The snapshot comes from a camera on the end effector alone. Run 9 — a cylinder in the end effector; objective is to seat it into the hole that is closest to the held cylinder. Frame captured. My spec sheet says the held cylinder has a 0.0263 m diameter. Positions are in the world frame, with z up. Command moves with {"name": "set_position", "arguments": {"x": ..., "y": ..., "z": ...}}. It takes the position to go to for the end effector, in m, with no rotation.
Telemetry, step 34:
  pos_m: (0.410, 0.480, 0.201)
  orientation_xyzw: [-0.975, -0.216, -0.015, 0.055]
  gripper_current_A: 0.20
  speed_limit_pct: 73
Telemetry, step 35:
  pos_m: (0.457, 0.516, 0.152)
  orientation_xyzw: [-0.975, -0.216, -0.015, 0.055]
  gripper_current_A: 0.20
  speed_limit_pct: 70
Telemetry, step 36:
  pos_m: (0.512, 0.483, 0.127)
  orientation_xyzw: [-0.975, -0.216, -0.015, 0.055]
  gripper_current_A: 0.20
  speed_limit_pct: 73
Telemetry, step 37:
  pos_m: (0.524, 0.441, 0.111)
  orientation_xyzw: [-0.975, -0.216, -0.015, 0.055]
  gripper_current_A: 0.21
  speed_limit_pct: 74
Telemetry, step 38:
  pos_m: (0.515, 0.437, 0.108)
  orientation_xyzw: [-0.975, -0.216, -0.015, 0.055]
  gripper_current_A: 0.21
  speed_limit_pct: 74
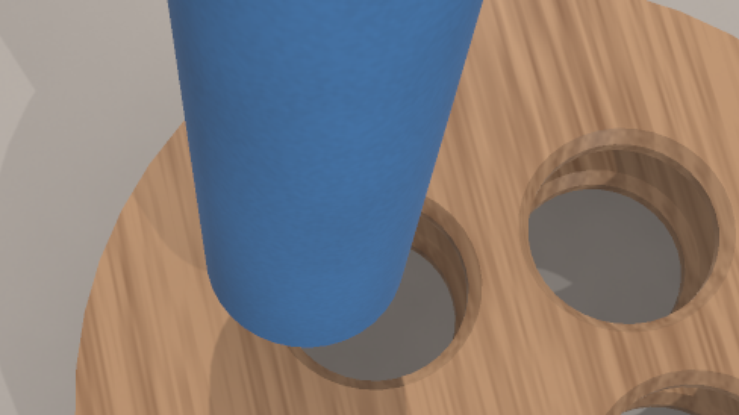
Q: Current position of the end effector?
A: (0.515, 0.437, 0.108)
